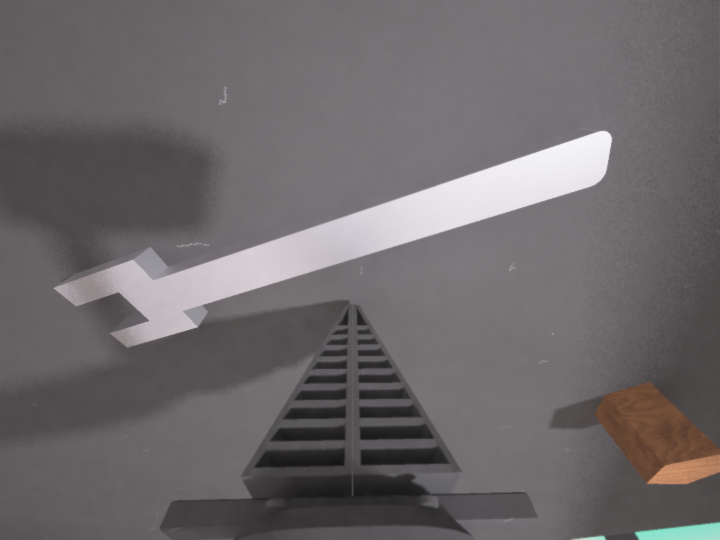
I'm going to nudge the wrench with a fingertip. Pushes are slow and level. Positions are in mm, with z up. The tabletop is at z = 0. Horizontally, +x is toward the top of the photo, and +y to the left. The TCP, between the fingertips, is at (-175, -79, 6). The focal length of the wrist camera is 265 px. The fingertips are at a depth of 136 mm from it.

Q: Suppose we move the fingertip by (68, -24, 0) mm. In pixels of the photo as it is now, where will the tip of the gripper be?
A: (412, 178)

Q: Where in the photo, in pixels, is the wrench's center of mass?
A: (288, 252)

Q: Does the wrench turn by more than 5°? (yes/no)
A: yes

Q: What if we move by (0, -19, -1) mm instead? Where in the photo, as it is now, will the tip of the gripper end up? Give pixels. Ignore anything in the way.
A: (388, 313)
